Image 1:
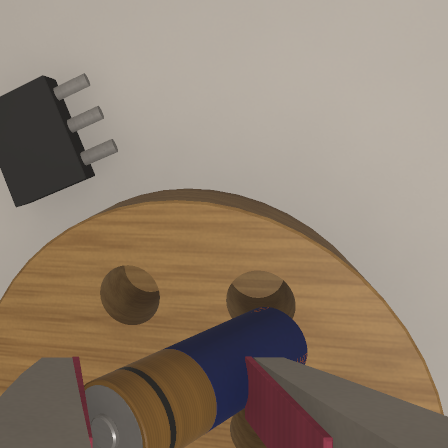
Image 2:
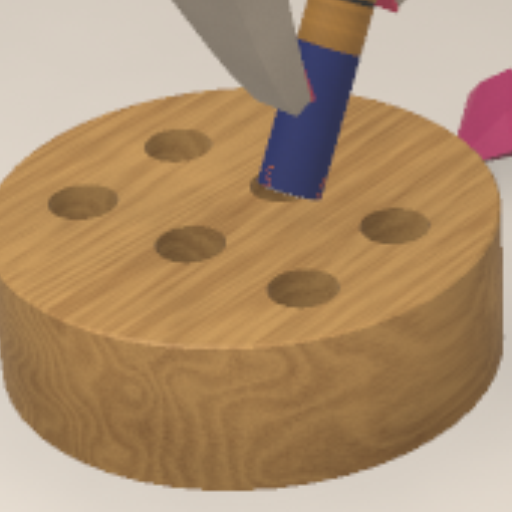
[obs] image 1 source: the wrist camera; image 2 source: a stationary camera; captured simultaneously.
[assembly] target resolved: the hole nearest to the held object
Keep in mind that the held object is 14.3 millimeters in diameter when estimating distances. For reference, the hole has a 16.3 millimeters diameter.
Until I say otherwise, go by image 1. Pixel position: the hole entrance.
(260, 302)

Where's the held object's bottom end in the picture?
(273, 341)

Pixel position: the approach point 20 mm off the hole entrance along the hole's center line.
(263, 328)

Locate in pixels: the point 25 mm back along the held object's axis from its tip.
(204, 378)

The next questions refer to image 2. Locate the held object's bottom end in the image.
(288, 191)

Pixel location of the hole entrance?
(303, 288)

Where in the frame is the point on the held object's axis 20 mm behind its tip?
(313, 102)

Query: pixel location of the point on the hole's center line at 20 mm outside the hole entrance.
(298, 210)

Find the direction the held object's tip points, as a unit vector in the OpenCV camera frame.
[-0.28, 0.95, 0.14]

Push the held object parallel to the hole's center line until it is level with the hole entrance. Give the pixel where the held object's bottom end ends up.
(295, 290)

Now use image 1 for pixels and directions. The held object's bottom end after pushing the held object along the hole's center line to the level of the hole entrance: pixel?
(267, 306)

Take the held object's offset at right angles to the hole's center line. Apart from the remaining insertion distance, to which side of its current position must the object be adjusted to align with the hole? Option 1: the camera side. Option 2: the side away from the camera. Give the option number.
1

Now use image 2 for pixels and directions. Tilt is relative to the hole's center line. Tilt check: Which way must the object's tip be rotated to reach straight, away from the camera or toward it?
The tip must be rotated 24° away from the camera.

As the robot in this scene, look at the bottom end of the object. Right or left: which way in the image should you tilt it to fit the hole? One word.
right
